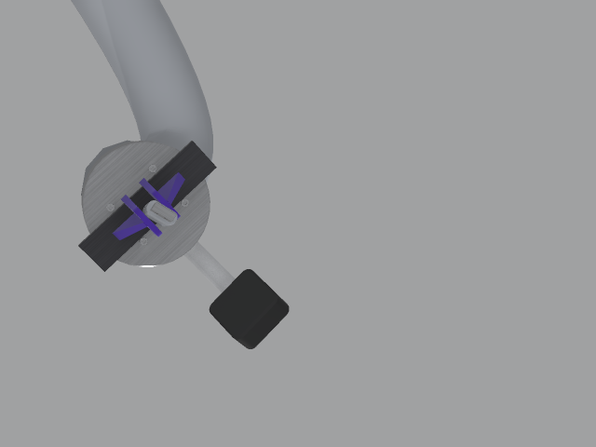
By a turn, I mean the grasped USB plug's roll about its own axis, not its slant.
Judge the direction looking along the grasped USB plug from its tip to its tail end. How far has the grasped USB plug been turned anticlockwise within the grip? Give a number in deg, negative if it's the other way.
15
